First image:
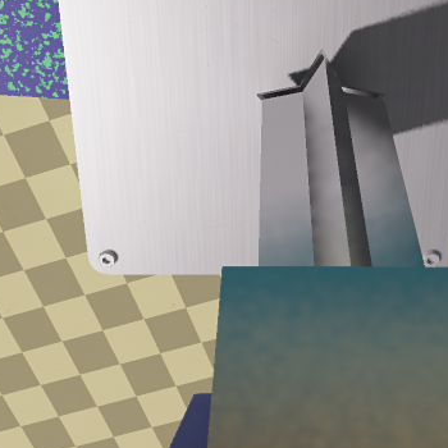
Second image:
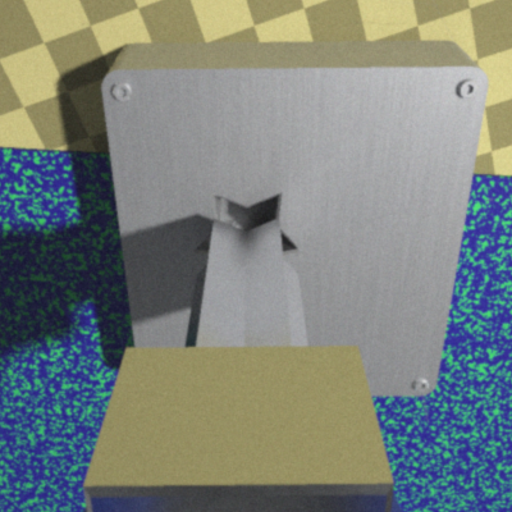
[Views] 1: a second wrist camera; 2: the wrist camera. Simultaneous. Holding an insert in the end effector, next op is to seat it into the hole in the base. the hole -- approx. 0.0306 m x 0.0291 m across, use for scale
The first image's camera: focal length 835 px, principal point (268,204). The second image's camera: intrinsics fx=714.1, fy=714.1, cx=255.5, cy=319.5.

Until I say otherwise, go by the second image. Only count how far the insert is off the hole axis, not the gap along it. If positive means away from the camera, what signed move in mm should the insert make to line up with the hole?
-2.8 mm

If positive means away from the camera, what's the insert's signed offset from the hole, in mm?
+2.8 mm

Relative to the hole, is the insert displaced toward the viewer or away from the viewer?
Away from the viewer

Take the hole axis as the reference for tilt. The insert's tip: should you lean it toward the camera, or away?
toward

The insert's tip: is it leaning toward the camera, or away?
away

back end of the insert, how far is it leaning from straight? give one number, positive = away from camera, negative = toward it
-6.4°
